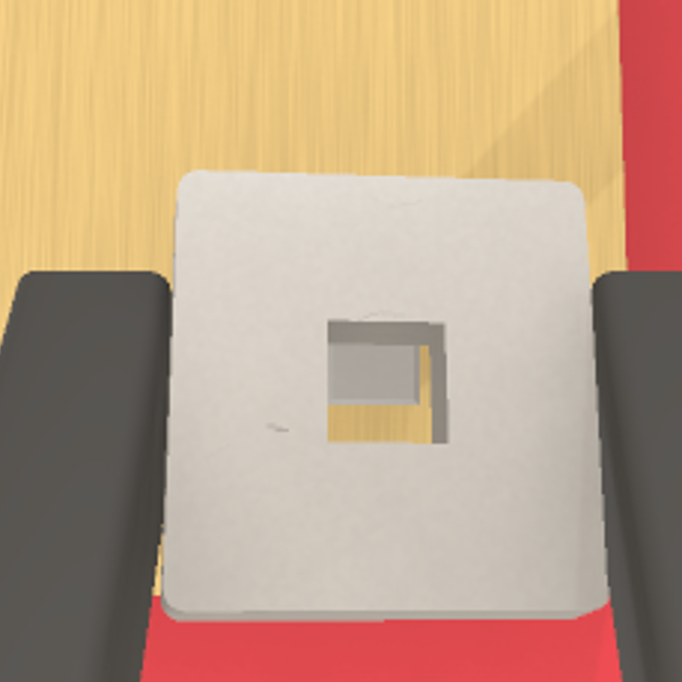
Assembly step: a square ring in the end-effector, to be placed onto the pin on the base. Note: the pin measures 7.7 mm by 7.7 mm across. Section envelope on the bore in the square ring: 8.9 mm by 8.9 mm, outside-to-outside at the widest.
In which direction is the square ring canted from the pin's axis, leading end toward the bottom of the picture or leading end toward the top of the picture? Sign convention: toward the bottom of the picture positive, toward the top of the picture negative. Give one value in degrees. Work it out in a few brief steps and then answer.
Leading end at [374, 401]
10 mm back along its center line: [392, 373]
If it were straight, that would be at [373, 406]
The difference has a component of 32.8 px toward the top of the picture
At about 14.2 px/mm, that's 32.8 / 14.2 = 2.3 mm
Its tail end leans asin(2.3 / 10) = 13° that way, so its leading end points toward the bottom of the picture
Answer: 13
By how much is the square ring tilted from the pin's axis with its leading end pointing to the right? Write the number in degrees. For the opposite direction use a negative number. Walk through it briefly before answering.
Leading end at [374, 401]
10 mm back along its center line: [392, 373]
If it were straight, that would be at [373, 406]
The difference has a component of 18.9 px to the right
At about 13.79 px/mm, that's 18.9 / 13.79 = 1.4 mm
Its tail end leans asin(1.4 / 10) = 8° that way, so its leading end points to the left
Answer: -8
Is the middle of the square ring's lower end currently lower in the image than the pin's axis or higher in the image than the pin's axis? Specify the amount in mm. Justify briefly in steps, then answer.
Leading end at [374, 401], pin at [373, 357]
Gap along the axis ≈ 8.0 mm
Pushed straight on, it lands at [374, 398]
Its miss has a component of 41.0 px toward the bottom of the picture
Scale that way ≈ 12.42 px/mm
Offset = 41.0 / 12.42 = 3.3 mm
Answer: 3.3 mm lower
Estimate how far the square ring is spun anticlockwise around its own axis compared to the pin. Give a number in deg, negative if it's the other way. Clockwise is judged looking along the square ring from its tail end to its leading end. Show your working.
Across its leading end, its midline runs from [167, 399] to [574, 404]
Matched to the pin, that would run from [167, 399] to [574, 404]
So it's rolled about 0°
Answer: 0
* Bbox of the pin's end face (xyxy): [332, 316, 413, 399]
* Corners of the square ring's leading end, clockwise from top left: [175, 199], [561, 210], [588, 619], [159, 621]
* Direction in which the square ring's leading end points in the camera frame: [-0.14, 0.44, 0.89]
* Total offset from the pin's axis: 3.3 mm
